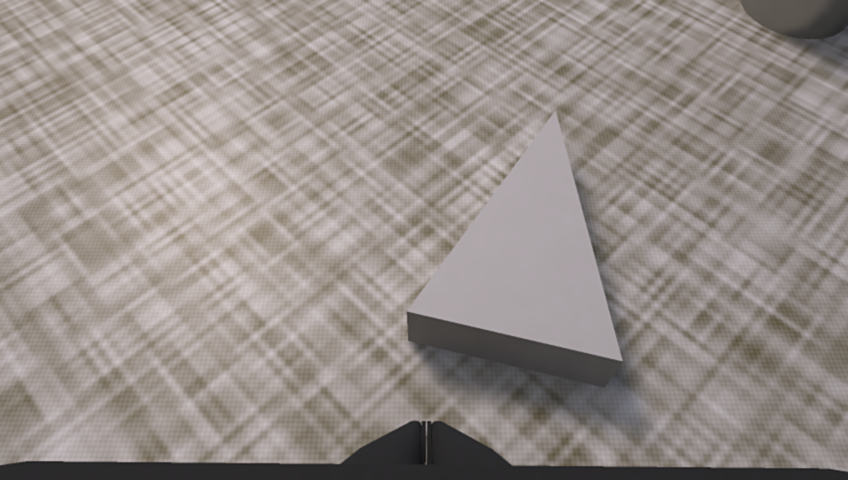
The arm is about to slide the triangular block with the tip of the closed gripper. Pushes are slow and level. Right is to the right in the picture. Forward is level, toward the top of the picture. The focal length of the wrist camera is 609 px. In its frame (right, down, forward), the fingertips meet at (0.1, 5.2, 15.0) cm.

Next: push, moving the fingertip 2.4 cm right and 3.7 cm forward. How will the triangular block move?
It slides along with almost no turn.
